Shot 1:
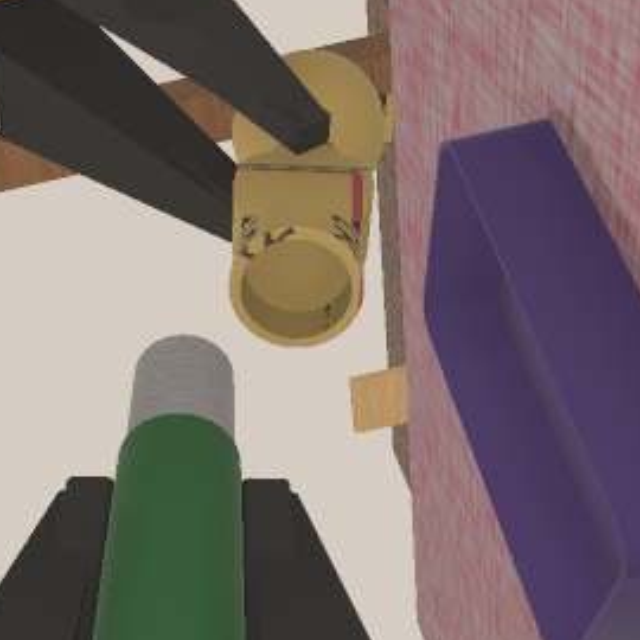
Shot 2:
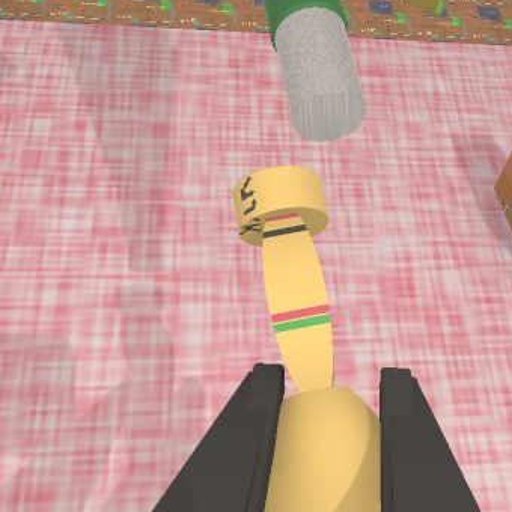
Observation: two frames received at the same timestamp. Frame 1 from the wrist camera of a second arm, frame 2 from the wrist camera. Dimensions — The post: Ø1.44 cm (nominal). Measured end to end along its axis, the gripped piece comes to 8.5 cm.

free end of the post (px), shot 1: (184, 378)
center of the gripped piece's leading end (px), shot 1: (295, 290)
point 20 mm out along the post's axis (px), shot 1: (187, 311)
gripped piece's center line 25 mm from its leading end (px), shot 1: (301, 217)
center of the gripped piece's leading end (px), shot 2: (276, 187)
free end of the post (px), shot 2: (329, 117)
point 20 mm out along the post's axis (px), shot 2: (351, 207)
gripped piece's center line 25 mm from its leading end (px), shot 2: (298, 299)
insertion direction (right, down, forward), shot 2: [-0.20, -0.92, 0.33]
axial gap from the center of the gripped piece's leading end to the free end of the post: 3.2 mm
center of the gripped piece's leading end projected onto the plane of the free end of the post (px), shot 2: (274, 175)
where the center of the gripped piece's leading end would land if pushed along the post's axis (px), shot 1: (297, 301)
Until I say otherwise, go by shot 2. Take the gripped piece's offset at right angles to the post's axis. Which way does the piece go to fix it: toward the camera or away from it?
Toward the camera, 14.9 mm.
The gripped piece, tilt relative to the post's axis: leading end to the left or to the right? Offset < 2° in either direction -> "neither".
neither
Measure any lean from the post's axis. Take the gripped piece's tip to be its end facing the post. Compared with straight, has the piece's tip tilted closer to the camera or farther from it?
Closer to the camera.
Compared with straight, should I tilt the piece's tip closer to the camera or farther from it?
Farther from the camera.
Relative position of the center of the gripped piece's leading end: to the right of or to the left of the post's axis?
left
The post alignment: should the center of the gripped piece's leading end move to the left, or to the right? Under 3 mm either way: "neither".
right
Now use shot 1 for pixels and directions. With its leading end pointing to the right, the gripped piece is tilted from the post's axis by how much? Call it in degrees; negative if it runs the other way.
-5
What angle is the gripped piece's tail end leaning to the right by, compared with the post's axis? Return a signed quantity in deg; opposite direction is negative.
5
